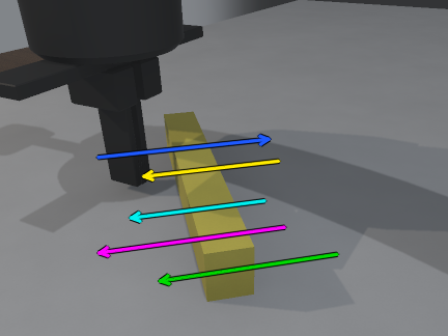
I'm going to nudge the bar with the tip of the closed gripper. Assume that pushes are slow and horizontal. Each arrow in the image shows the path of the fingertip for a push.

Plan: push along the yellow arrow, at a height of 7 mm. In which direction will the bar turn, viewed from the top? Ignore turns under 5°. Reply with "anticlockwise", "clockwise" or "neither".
anticlockwise

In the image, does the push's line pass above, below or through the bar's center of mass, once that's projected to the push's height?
Above it

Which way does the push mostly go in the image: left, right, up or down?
left
